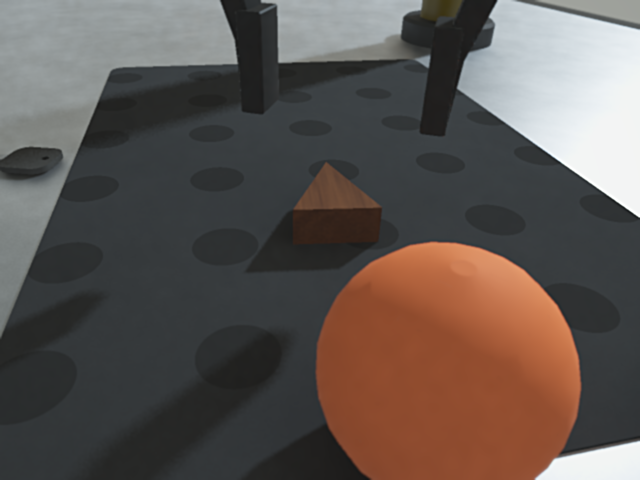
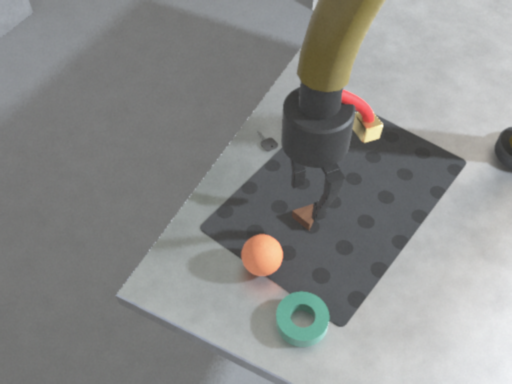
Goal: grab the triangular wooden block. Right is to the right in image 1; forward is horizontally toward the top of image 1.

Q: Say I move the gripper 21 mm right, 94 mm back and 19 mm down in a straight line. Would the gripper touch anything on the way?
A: Yes
